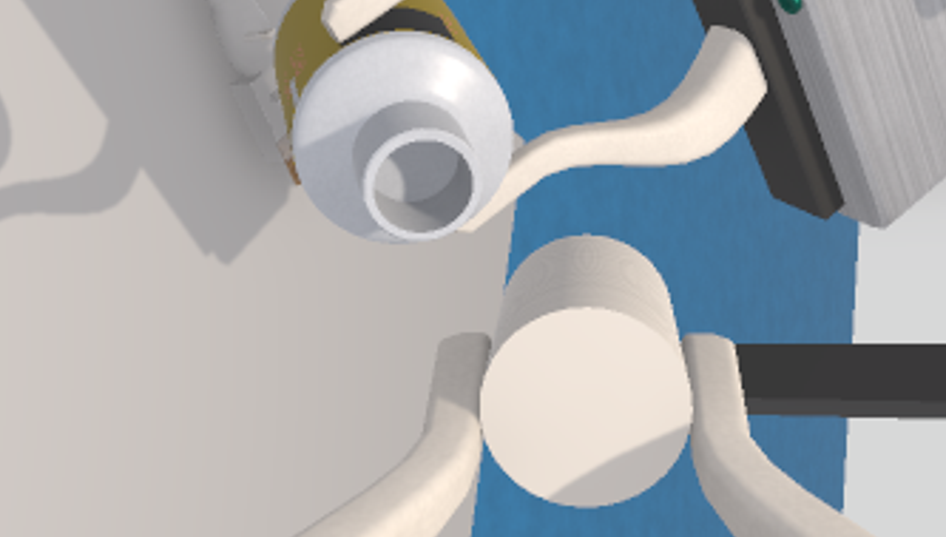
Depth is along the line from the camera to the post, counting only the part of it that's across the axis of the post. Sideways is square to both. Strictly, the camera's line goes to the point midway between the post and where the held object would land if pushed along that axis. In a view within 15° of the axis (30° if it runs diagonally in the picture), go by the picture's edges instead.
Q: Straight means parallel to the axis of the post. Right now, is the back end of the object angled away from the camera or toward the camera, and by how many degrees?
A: Toward the camera, 19 degrees

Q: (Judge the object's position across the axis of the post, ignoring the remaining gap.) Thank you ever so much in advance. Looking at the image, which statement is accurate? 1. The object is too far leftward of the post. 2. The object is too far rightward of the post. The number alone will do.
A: 2

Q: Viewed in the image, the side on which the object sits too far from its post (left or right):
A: Right

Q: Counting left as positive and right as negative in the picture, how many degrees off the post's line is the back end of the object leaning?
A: 9°

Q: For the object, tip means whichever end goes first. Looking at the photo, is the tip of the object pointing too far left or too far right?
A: It's pointing too far right.

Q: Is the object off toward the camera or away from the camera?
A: away from the camera

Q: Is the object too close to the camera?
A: No.

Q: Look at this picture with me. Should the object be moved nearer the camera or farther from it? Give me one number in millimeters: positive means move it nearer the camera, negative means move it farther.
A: +10.1 mm
